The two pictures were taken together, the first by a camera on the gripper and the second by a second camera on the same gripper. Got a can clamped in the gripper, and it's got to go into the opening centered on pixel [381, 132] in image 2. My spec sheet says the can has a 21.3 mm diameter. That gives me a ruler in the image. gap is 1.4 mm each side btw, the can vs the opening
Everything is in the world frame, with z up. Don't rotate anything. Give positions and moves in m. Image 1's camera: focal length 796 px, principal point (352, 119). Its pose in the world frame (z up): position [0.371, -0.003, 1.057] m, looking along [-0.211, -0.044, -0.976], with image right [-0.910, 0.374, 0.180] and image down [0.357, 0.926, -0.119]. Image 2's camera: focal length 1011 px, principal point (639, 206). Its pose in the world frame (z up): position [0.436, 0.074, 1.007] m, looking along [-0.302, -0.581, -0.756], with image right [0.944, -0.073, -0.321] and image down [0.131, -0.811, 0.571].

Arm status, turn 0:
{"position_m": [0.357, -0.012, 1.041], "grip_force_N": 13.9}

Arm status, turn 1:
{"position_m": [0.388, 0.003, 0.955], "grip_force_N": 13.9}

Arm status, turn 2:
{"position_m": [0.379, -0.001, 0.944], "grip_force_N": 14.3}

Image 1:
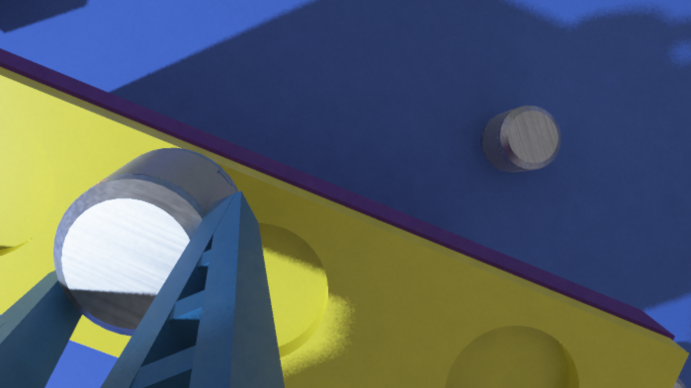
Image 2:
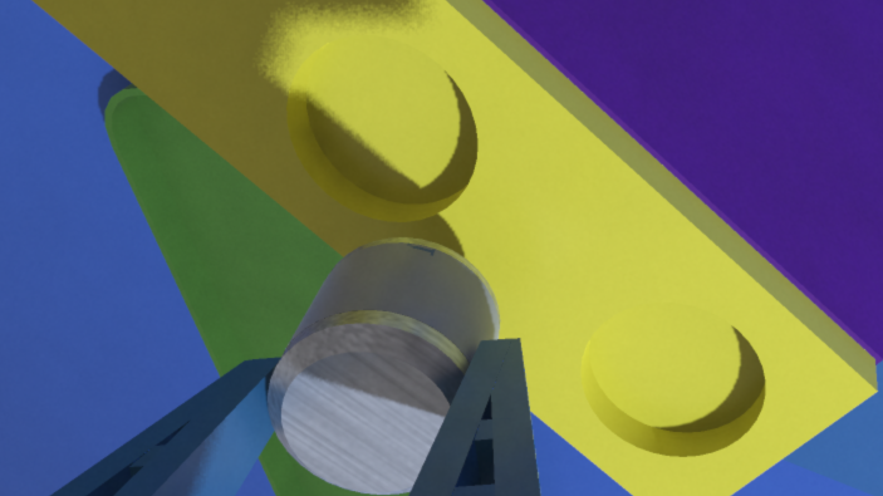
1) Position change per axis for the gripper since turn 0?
[0.022, 0.011, -0.097]
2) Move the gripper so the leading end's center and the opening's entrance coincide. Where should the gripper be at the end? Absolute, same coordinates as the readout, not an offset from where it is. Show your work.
Now at [0.379, -0.001, 0.944]
Move by [-0.007, 0.017, -0.011]
x: 0.379 - 0.007 = 0.372
y: -0.001 + 0.017 = 0.016
z: 0.944 - 0.011 = 0.933
So: [0.372, 0.016, 0.933]
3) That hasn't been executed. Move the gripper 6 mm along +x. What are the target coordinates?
[0.385, -0.001, 0.944]
